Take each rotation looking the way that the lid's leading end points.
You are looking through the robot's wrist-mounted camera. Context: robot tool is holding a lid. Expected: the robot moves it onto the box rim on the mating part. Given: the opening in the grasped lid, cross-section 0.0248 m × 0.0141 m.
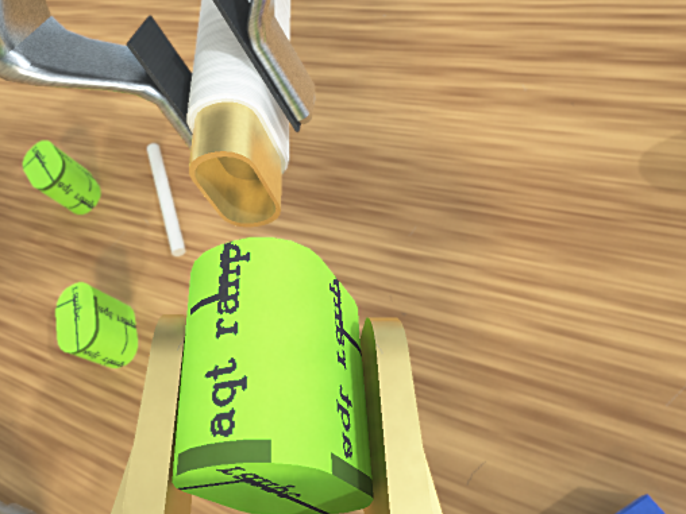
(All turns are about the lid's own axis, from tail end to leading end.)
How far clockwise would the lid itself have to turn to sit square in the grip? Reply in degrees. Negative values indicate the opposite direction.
27
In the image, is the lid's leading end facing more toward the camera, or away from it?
away
